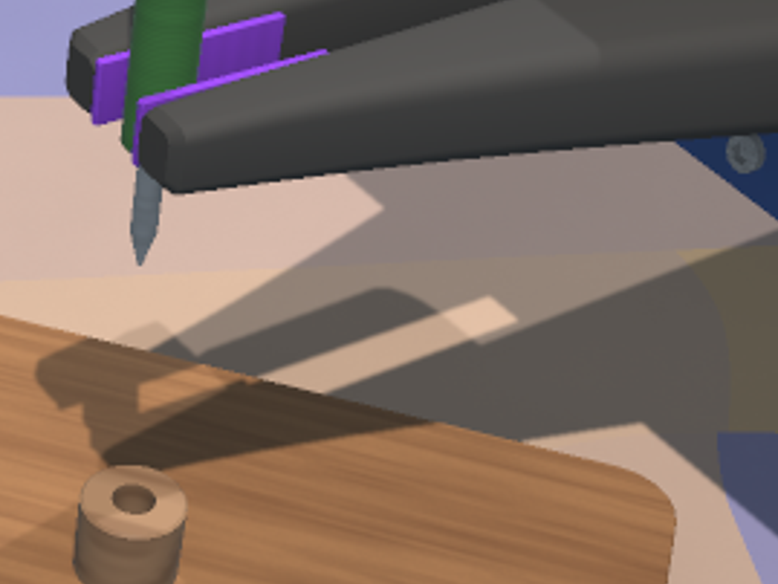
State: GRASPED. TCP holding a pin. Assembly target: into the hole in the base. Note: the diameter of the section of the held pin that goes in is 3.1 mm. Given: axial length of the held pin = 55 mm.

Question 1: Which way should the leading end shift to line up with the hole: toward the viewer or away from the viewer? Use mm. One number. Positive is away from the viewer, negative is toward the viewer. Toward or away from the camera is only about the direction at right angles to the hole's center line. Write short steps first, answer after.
Leading end at (139, 265), hole at (133, 499)
Gap along the axis ≈ 32.4 mm
Pushed straight in, it lands at (114, 475)
Its miss has a component of 20.9 px away from the viewer
Scale that way ≈ 5.46 px/mm
Offset = 20.9 / 5.46 = 3.8 mm
Answer: -3.8
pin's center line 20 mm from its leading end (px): (157, 114)
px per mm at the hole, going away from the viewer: 5.5
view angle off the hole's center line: 47°
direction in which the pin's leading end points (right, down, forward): [-0.04, 0.72, 0.69]
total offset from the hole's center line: 4.7 mm
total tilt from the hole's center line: 0°
